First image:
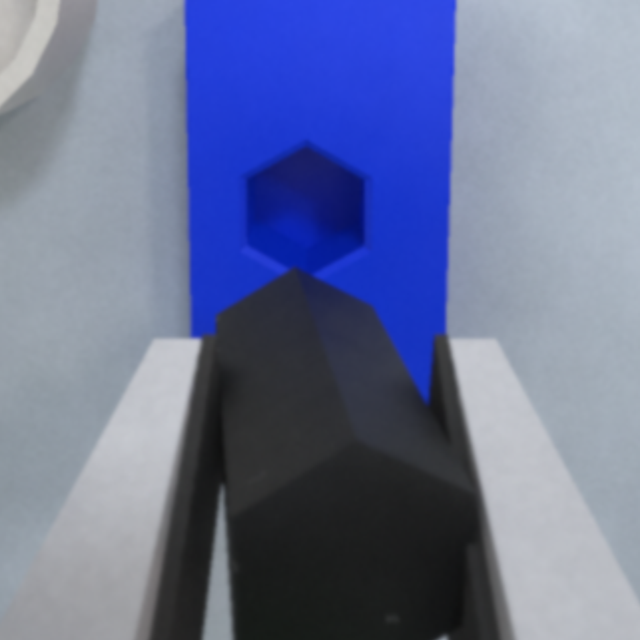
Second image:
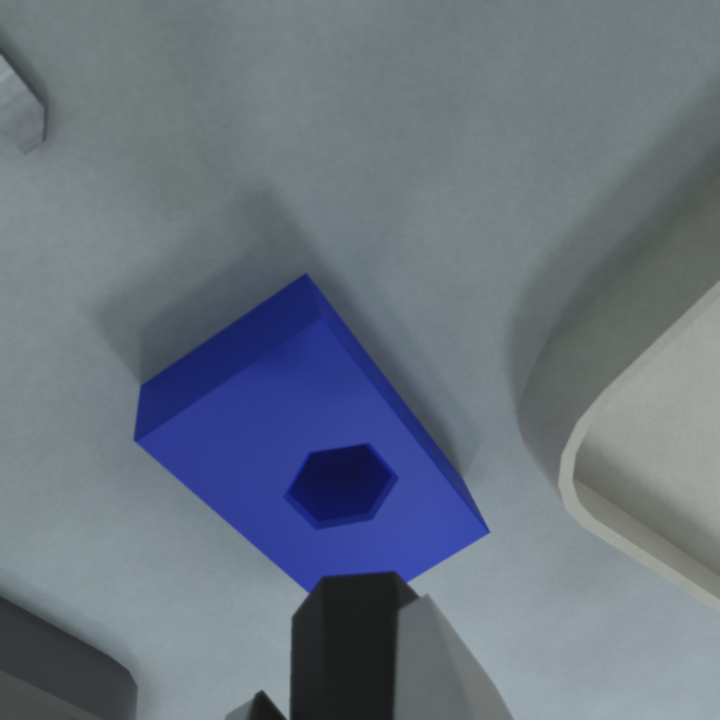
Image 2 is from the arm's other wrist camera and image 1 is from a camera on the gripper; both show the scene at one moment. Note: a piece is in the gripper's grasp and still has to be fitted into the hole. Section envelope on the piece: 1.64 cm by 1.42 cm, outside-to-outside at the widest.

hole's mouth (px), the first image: [305, 214]
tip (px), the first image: [295, 352]
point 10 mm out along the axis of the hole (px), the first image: [303, 238]
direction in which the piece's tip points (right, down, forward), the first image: [-0.15, -0.17, 0.97]
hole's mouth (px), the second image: [341, 487]
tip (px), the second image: [360, 611]
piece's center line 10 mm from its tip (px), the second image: [366, 694]
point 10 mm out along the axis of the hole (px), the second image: [354, 533]
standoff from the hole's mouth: 27.3 mm
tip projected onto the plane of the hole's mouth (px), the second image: [323, 465]
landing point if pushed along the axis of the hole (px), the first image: [302, 259]
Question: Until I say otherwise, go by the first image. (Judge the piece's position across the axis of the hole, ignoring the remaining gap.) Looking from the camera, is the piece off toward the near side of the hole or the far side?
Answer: Far side
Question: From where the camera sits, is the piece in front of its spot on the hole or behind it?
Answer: behind
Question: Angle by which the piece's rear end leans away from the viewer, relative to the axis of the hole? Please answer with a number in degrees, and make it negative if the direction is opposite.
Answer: 0.4
